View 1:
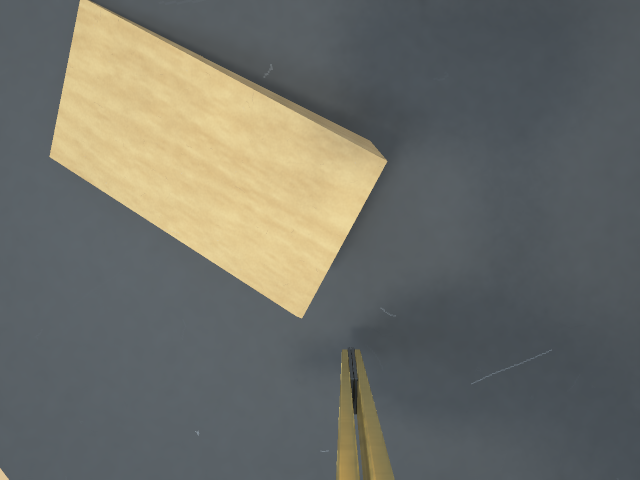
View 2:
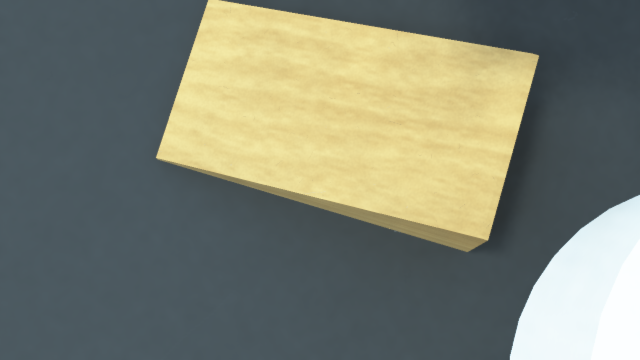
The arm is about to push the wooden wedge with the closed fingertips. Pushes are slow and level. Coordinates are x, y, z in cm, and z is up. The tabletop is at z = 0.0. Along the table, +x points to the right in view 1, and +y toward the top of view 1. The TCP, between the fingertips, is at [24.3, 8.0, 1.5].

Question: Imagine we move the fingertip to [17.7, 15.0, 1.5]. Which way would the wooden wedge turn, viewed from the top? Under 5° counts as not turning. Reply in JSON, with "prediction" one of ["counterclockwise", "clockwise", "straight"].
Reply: {"prediction": "clockwise"}

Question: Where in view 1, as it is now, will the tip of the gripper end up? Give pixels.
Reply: [162, 198]

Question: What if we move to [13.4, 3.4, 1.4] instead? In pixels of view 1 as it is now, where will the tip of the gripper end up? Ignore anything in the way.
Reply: [111, 440]

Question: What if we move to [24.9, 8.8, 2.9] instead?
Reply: [369, 373]

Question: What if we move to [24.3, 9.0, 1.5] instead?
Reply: [351, 344]
